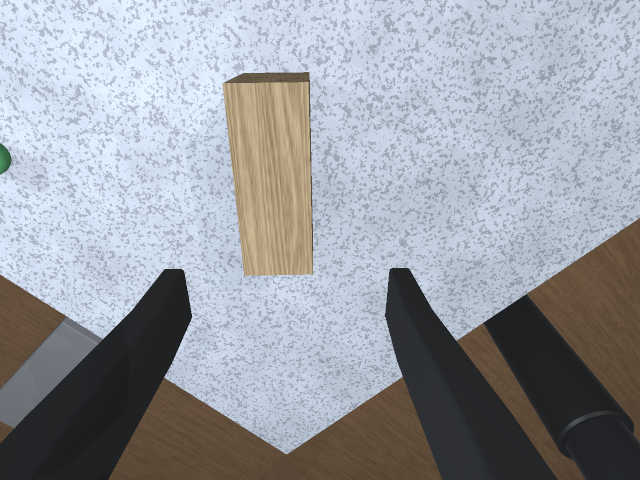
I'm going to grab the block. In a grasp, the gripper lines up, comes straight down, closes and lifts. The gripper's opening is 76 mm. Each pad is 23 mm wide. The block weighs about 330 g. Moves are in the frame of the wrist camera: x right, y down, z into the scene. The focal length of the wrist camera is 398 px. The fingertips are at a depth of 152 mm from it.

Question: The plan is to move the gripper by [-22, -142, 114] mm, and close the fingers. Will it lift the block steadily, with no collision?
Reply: No

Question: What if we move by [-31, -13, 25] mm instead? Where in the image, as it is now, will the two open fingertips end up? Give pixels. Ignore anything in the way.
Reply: [138, 257] and [309, 256]

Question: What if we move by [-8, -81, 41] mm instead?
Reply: [199, 114] and [356, 115]
